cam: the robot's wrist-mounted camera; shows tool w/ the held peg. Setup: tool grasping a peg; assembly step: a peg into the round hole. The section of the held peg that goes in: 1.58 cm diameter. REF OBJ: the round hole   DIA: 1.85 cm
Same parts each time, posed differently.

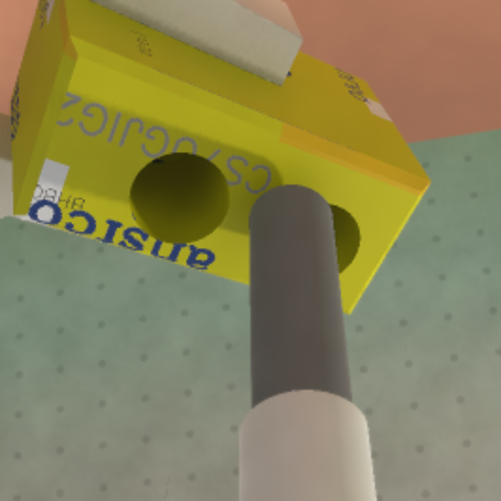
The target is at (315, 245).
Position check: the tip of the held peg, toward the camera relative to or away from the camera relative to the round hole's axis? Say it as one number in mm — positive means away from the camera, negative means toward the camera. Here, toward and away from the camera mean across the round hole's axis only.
-10.3
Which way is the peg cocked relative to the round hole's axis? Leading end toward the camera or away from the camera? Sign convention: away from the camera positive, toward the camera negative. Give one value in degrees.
-0.6
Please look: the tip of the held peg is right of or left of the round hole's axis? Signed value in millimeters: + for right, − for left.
-2.6
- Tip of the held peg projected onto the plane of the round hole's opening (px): (286, 209)
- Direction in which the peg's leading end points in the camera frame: [-0.06, -0.78, 0.62]
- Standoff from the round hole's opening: 4.1 mm

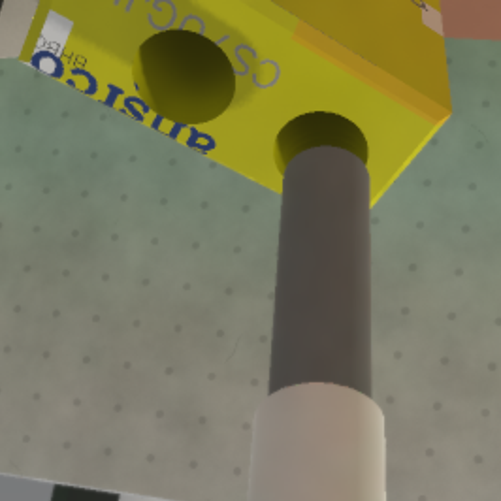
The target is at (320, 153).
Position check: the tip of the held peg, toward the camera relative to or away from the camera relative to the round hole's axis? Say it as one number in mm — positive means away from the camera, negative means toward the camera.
-4.4
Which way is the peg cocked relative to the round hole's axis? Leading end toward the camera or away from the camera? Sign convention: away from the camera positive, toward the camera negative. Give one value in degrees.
-2.0
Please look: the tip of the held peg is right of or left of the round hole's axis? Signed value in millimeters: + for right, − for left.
1.2
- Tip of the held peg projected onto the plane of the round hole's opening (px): (327, 134)
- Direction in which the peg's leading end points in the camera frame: [0.03, -0.84, 0.53]
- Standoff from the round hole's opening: 14.1 mm

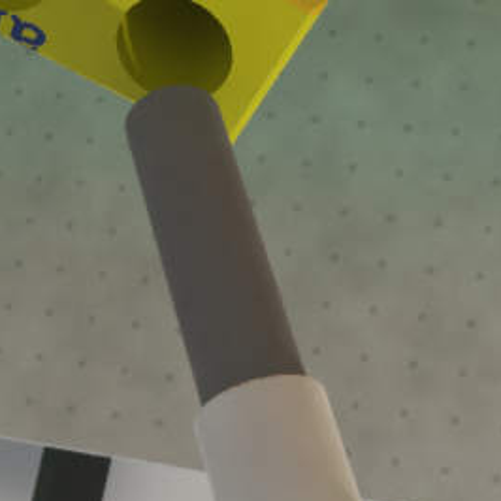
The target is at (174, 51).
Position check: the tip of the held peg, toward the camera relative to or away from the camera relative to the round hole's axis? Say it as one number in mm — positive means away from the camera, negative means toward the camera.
7.2
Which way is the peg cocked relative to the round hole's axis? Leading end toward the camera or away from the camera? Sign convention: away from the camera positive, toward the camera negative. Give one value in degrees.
-6.2
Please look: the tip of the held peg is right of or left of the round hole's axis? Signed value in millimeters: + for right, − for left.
1.7
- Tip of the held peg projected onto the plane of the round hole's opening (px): (178, 91)
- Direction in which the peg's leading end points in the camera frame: [-0.29, -0.90, 0.32]
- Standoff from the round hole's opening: 7.9 mm

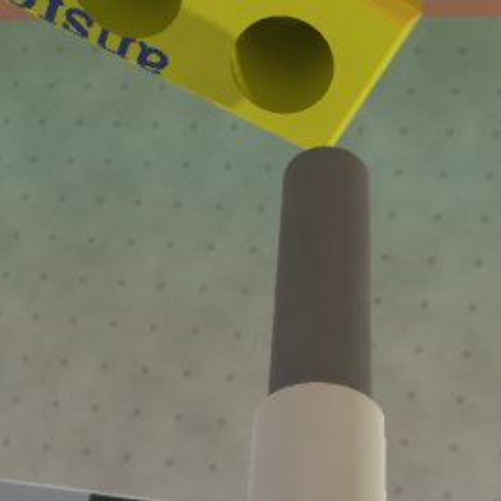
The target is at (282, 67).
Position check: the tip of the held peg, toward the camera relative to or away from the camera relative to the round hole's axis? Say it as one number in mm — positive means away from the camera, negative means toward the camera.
12.7
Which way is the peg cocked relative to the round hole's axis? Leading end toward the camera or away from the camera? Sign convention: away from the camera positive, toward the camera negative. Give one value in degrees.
-3.2
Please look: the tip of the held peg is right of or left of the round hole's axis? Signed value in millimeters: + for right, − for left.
8.8
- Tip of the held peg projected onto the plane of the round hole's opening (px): (327, 133)
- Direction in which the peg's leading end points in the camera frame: [0.03, -0.84, 0.53]
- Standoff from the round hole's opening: 14.9 mm

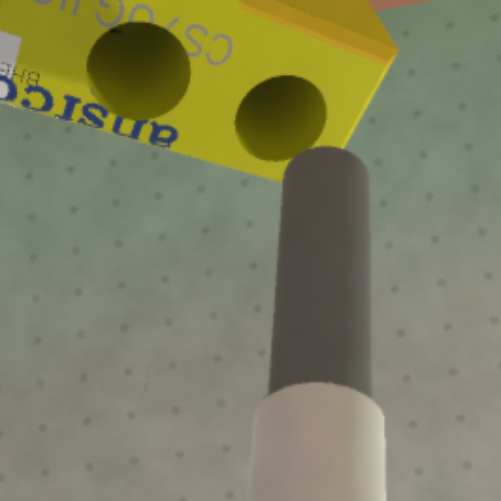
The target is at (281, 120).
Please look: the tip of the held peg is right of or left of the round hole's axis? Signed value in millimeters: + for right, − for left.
3.1
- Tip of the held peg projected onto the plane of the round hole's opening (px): (295, 113)
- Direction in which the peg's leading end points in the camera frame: [0.03, -0.84, 0.53]
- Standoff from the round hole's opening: 22.3 mm

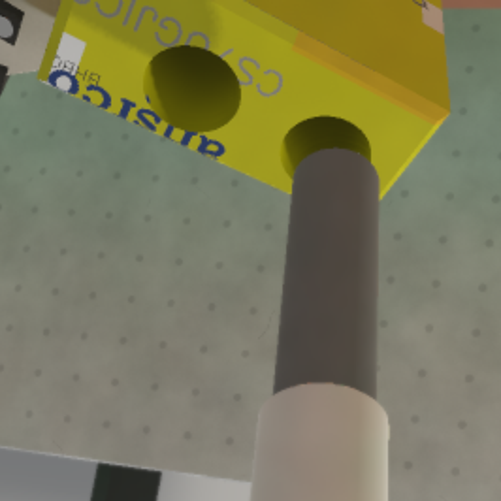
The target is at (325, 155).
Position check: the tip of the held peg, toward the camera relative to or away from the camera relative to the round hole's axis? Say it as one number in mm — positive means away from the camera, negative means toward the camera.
-9.5
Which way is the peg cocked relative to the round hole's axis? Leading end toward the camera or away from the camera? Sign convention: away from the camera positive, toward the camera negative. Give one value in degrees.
0.3
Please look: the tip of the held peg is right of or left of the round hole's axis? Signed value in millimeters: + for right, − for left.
2.1
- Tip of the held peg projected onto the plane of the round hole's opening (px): (337, 115)
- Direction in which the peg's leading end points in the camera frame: [0.05, -0.84, 0.54]
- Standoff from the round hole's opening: 19.9 mm
